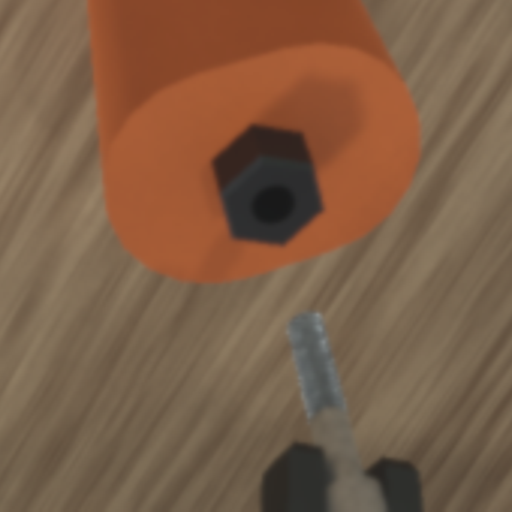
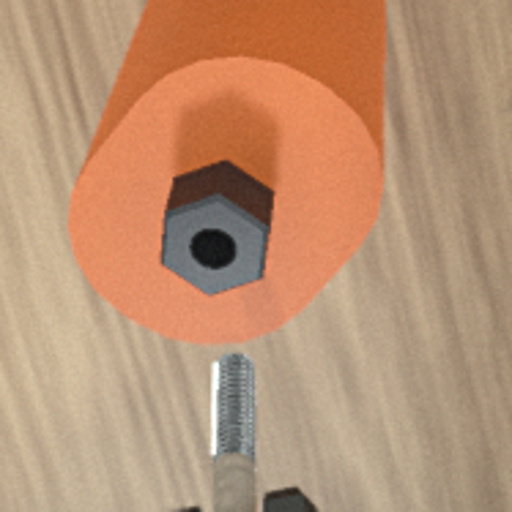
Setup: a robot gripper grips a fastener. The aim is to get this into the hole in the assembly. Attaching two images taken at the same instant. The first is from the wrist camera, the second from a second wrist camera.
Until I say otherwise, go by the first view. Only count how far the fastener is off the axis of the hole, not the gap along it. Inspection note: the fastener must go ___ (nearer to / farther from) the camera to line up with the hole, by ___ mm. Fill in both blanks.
Nearer to, 3.6 mm
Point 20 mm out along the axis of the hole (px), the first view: (324, 377)
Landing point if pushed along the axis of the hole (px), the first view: (280, 238)
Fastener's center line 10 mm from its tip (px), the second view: (234, 485)
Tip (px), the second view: (234, 365)
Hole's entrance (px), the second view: (213, 248)
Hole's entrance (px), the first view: (273, 204)
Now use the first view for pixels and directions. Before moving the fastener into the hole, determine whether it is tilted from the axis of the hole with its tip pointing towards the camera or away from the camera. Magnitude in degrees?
Towards, 9°
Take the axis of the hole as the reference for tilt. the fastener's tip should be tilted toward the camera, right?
no
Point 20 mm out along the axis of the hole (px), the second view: (175, 436)
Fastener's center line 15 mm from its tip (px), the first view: (349, 502)
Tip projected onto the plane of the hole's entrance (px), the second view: (249, 274)
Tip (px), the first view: (304, 323)
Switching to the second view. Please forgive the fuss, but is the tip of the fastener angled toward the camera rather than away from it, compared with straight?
Yes
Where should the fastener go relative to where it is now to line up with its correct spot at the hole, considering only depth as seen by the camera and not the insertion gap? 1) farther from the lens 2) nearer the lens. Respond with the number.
2
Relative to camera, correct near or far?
Near
